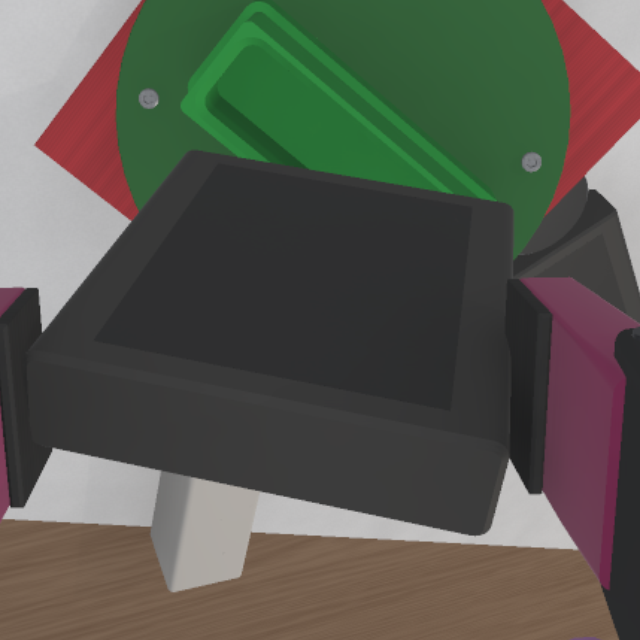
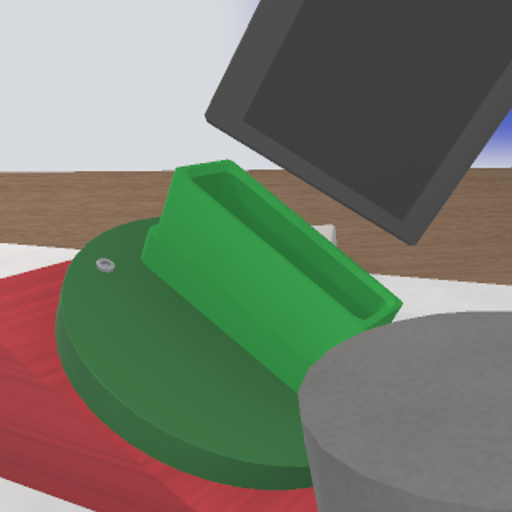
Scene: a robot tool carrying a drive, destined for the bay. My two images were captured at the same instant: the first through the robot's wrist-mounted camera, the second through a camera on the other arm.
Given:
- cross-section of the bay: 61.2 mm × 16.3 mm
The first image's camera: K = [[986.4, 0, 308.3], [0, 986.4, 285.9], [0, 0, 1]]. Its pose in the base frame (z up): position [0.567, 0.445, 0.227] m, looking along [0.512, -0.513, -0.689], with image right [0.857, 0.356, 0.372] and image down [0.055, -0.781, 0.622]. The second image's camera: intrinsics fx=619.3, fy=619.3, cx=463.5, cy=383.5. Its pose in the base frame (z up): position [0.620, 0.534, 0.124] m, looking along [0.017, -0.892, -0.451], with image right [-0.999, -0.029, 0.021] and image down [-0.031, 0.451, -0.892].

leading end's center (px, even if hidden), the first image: [342, 211]
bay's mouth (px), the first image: [345, 174]
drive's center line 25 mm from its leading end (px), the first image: [318, 277]
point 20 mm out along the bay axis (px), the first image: [343, 201]
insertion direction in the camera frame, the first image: [0.05, -0.35, 0.94]
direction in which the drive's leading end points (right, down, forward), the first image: [0.19, -0.48, 0.86]
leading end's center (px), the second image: [317, 181]
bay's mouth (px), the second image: [293, 238]
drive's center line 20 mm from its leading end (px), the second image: [357, 115]
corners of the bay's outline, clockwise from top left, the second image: [188, 173], [231, 166], [392, 300], [362, 318]
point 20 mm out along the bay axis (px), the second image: [321, 178]
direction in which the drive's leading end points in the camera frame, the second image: [-0.59, 0.72, 0.38]
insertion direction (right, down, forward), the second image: [-0.51, 0.65, 0.56]
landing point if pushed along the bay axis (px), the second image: [294, 233]
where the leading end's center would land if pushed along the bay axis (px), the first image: [344, 187]
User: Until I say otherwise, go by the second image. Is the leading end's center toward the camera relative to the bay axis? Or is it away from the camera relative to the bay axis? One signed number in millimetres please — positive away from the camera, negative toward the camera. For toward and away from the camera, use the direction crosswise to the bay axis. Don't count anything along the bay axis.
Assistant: 2.6
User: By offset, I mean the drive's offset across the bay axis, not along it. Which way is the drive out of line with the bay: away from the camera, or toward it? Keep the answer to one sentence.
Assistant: It is out of line away from the camera.
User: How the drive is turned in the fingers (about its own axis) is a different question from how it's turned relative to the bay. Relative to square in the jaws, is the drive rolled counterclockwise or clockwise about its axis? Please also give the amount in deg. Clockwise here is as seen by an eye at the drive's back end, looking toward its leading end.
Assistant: clockwise, 6°
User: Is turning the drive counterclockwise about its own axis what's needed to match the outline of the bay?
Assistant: no
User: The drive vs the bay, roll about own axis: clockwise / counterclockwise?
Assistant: counterclockwise
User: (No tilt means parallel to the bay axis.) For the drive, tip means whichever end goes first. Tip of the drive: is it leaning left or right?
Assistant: Left.
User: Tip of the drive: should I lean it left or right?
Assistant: Right.
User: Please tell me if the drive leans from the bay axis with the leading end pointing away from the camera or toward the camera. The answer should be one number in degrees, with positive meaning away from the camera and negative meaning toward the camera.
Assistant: -11
